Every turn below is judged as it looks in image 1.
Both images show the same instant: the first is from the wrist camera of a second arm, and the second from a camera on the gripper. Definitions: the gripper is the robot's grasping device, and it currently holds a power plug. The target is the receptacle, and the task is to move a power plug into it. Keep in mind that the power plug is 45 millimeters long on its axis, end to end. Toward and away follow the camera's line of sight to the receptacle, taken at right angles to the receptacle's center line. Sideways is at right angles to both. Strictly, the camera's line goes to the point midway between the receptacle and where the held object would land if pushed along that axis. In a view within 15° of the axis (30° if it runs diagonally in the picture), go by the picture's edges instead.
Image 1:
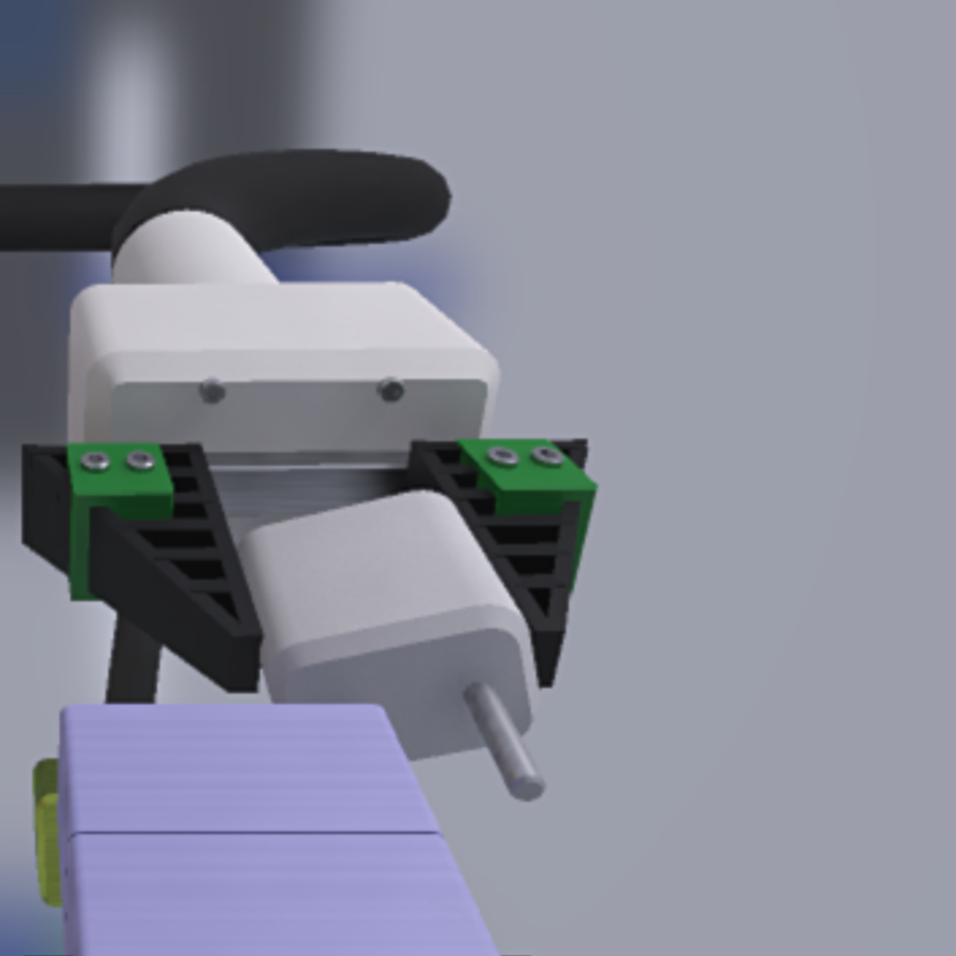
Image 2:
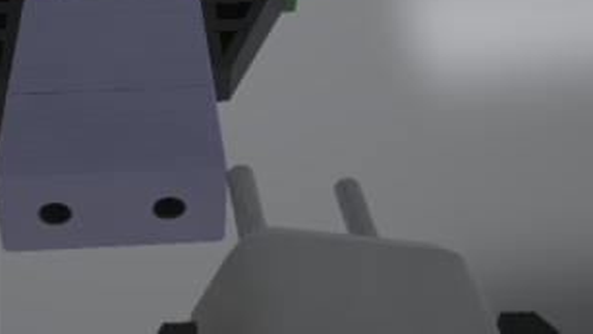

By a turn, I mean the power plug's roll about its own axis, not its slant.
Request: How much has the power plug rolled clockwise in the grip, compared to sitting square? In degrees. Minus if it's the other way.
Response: -18.5

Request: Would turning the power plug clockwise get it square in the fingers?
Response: Yes
